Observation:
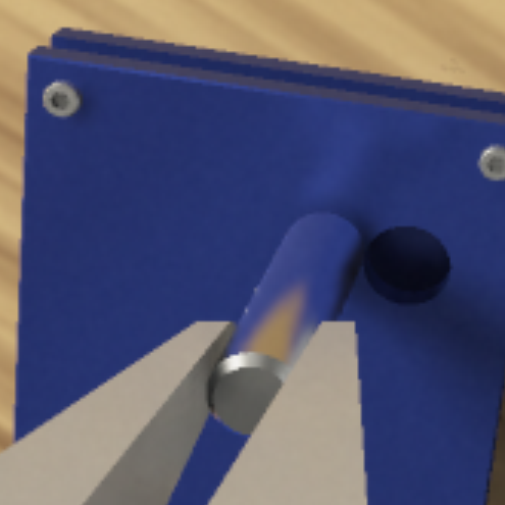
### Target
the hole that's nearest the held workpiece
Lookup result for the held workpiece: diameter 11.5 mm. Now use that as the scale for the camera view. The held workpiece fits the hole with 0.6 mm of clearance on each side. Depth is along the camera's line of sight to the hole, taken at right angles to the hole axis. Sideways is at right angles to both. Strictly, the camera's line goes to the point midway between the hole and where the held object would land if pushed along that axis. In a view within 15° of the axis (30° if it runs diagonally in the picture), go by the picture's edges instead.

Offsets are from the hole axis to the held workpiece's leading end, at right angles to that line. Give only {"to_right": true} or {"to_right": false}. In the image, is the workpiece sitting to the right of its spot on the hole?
{"to_right": false}
